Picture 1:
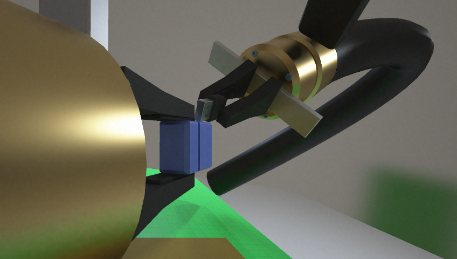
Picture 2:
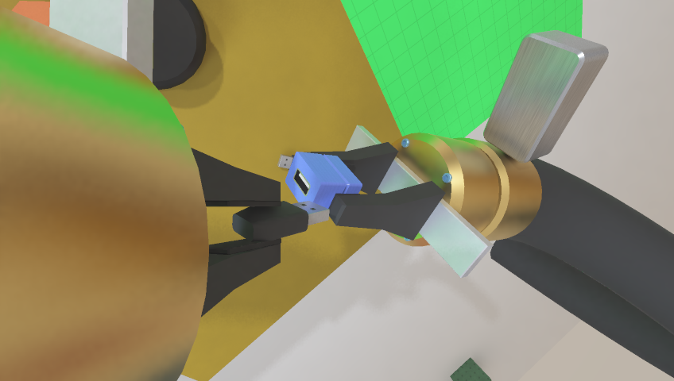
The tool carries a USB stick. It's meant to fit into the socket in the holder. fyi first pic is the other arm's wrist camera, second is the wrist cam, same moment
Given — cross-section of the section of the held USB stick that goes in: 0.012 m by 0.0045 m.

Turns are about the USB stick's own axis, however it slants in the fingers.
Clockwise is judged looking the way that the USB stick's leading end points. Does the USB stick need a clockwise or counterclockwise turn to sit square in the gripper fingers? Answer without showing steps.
Counterclockwise

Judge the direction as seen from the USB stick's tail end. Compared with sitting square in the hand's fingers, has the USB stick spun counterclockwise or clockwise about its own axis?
Clockwise

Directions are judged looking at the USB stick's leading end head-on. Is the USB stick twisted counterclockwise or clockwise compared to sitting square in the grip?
Counterclockwise

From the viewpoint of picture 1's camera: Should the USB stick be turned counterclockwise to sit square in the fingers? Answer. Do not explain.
No
